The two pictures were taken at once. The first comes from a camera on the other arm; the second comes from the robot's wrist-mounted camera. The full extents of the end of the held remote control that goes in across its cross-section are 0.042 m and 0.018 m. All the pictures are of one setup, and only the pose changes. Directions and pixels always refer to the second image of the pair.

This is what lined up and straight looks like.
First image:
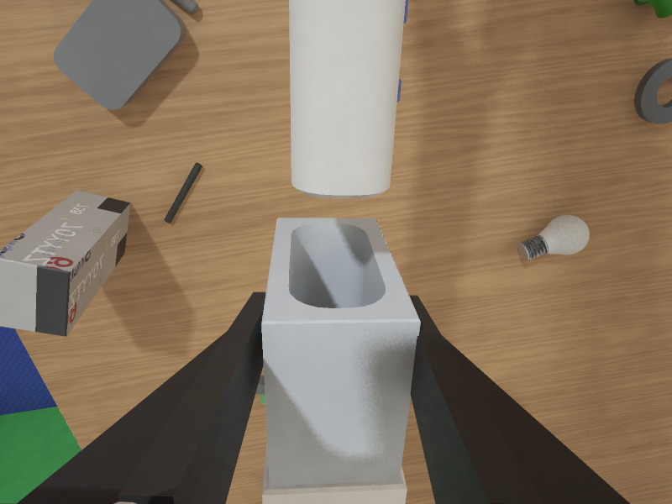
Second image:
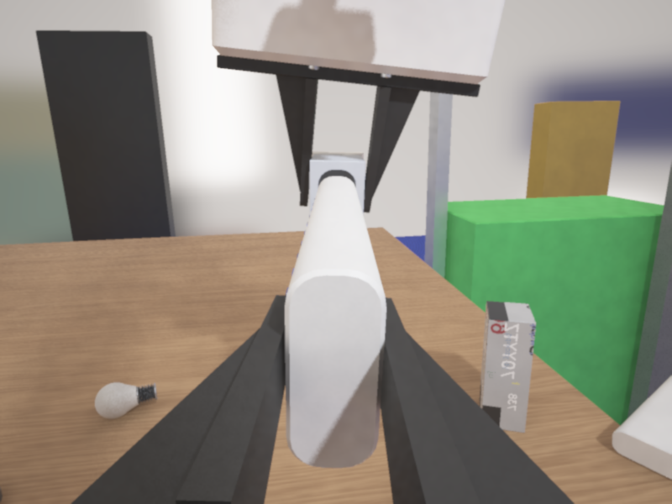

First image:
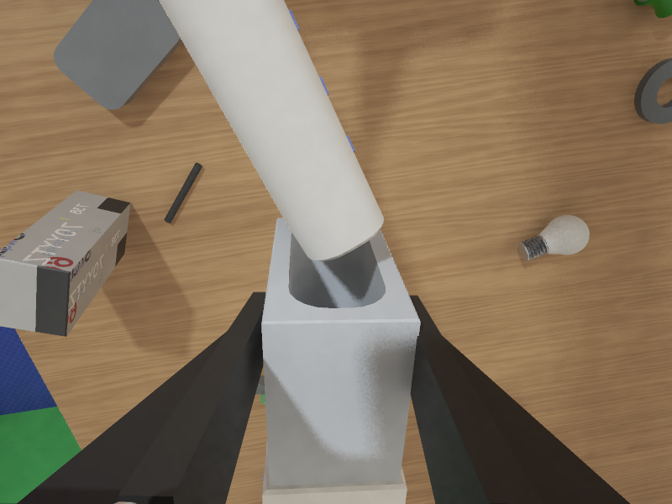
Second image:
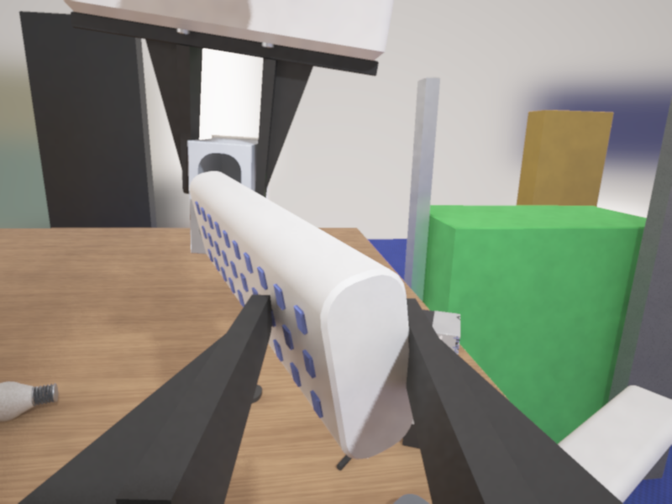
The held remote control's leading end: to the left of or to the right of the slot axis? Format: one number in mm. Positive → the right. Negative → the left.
0
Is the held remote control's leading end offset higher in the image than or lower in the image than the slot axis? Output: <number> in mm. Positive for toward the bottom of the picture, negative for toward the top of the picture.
6
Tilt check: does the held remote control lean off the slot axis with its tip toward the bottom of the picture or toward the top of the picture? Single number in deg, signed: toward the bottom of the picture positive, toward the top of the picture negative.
-2
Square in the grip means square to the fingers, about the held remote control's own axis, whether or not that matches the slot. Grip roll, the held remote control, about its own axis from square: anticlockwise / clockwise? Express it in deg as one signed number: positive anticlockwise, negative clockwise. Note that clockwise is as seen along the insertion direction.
10
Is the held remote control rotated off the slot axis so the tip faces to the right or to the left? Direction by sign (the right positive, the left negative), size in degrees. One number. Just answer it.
-27
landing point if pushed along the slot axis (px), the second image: (221, 214)

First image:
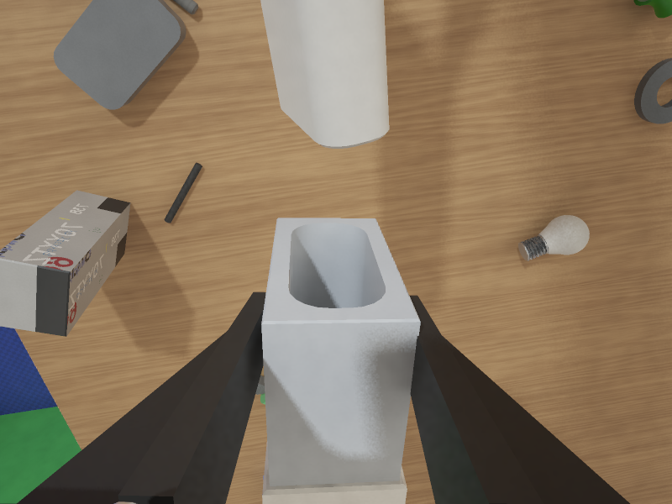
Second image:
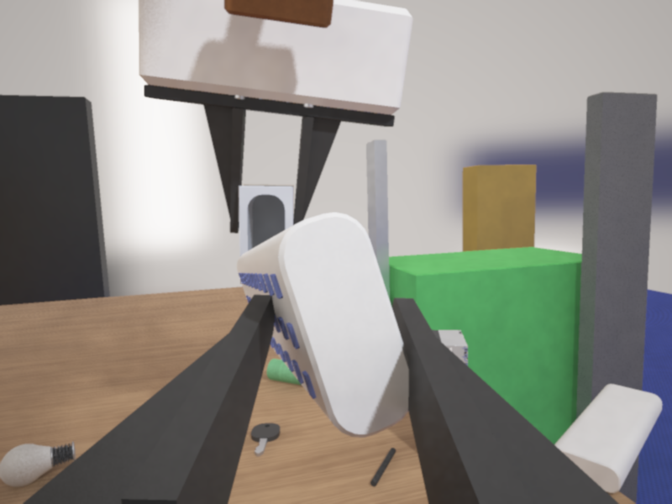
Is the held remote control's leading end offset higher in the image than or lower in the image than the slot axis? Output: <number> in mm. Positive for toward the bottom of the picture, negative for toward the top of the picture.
24
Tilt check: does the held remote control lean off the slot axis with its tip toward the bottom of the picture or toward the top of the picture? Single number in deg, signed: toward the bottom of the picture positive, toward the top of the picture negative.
11
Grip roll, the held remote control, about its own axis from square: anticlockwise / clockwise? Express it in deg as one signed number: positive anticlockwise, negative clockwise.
20
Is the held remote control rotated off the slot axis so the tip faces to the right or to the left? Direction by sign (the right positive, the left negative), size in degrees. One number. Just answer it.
-9
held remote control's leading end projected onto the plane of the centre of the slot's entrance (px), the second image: (266, 280)

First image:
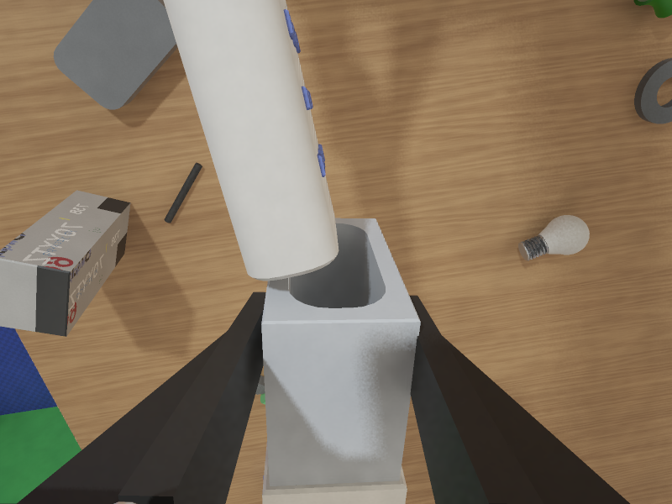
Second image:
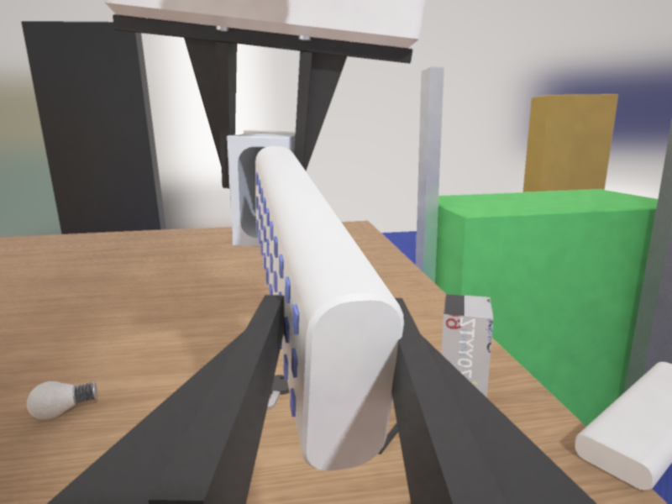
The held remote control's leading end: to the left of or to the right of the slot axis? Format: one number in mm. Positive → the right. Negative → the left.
8
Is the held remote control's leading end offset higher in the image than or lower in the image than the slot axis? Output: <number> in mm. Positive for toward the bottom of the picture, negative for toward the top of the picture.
-2
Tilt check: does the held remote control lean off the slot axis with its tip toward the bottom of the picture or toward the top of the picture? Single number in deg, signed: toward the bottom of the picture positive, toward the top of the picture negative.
-7
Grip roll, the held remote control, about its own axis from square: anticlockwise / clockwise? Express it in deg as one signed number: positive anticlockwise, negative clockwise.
-3
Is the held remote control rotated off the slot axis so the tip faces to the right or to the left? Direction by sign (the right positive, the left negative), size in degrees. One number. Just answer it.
-14
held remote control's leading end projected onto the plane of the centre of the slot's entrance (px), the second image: (276, 190)
